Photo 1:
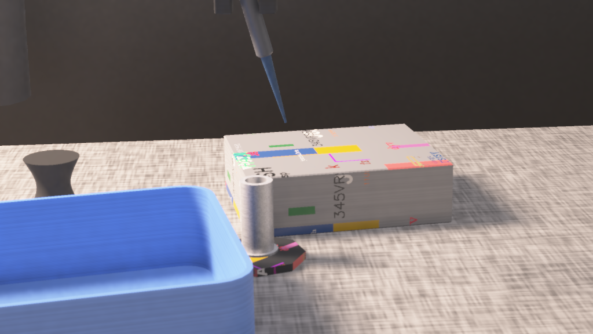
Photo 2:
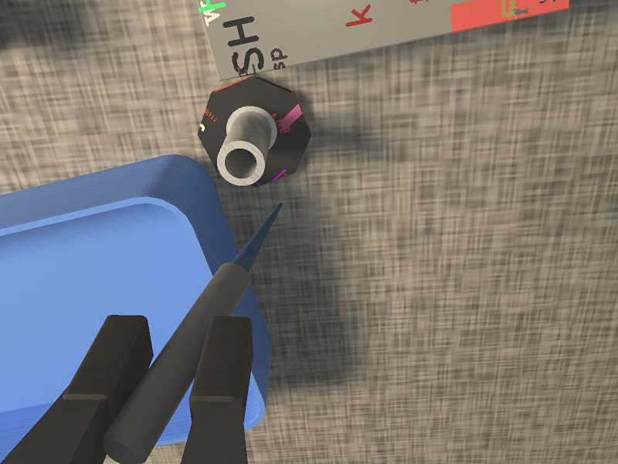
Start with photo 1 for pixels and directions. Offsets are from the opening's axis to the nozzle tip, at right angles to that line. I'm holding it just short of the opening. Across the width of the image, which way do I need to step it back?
To the left.
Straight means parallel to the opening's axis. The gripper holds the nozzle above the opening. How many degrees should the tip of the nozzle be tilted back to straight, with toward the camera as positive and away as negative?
+4°
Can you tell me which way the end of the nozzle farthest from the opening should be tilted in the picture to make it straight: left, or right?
Right
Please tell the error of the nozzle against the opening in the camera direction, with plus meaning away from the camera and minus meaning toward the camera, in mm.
-2 mm
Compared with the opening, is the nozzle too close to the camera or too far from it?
Too close
